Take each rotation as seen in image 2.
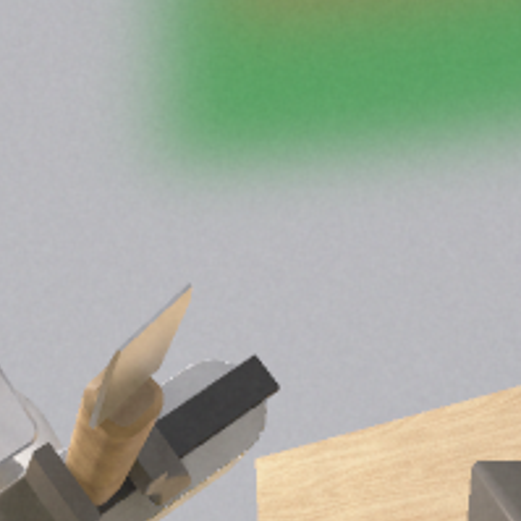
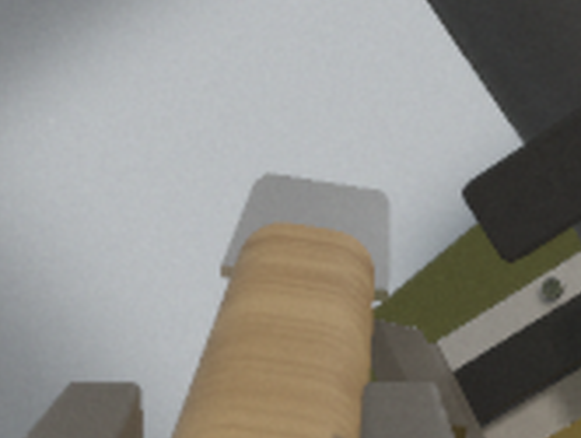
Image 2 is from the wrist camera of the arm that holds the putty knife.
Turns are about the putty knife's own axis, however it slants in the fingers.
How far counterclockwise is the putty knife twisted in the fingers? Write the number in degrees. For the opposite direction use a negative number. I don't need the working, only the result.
-9

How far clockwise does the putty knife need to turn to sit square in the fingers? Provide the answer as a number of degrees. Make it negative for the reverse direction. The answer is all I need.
-9
